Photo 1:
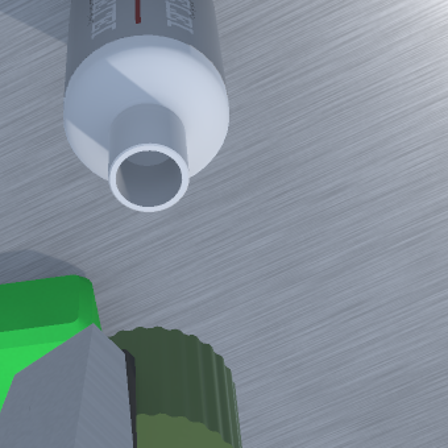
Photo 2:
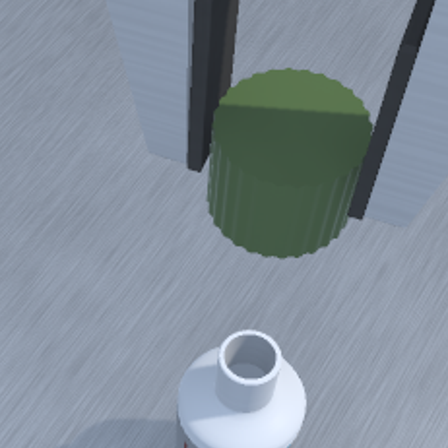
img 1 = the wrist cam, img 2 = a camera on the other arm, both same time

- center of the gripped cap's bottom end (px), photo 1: (150, 395)
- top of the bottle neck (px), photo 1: (148, 179)
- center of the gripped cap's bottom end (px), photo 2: (278, 200)
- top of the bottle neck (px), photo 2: (250, 356)
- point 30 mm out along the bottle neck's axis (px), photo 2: (269, 255)
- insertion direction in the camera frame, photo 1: [0.00, -0.40, 0.92]
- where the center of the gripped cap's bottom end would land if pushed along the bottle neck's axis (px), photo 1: (143, 181)
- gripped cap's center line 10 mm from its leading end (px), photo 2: (288, 146)
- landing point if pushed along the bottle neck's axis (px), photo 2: (247, 360)
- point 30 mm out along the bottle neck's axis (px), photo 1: (154, 315)
